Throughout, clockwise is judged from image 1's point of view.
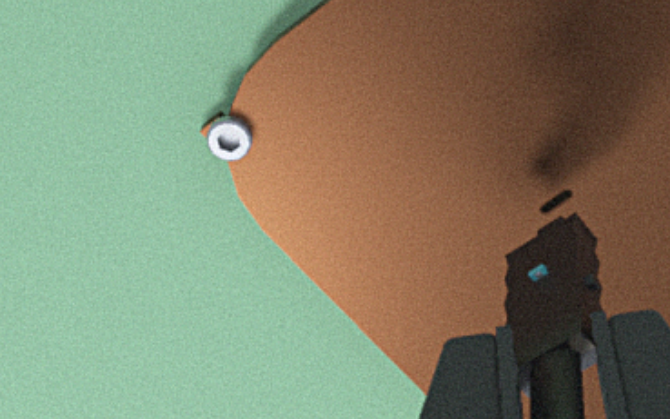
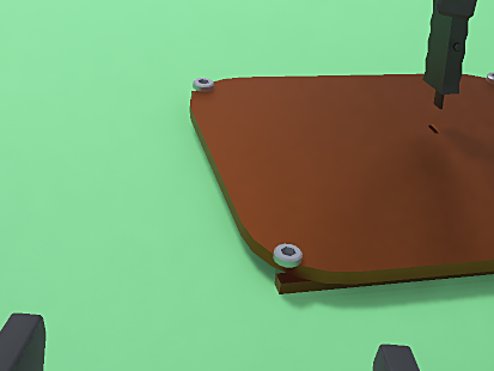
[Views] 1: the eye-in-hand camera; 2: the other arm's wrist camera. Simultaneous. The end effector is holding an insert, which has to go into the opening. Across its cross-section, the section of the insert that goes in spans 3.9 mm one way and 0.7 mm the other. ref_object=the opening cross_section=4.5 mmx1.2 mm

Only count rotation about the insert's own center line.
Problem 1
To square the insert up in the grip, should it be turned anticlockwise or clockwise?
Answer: Clockwise

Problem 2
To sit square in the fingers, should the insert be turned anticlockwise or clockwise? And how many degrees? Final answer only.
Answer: 29° clockwise
